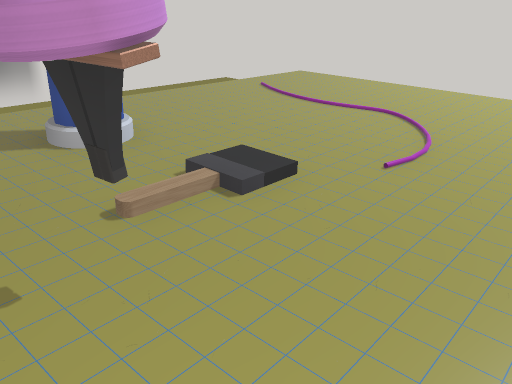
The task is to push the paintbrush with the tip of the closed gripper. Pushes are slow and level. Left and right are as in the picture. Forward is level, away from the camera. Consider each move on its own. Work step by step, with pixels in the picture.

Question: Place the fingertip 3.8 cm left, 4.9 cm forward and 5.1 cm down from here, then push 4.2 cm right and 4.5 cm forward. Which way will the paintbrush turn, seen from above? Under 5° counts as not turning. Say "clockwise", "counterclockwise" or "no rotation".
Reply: Center of mass: (221, 173)
Path: (83, 221) to (159, 196)
Looking along the push, its line passes 0.1 cm right of the center of mass.
That leaves almost no lever to turn it.
Answer: no rotation

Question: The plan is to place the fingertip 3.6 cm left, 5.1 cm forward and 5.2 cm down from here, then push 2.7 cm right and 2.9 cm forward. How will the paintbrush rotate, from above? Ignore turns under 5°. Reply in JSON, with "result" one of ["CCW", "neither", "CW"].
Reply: Center of mass: (221, 173)
Path: (87, 220) to (138, 203)
Looking along the push, its line passes 0.1 cm right of the center of mass.
That leaves almost no lever to turn it.
Answer: {"result": "neither"}

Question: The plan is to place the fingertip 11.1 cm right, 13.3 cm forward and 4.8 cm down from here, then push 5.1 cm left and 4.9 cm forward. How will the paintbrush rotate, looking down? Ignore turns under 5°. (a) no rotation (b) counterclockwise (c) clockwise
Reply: Center of mass: (221, 173)
Path: (297, 176) to (238, 156)
Looking along the push, its line passes 3.8 cm right of the center of mass.
Pushing on the right turns it counterclockwise.
Answer: b
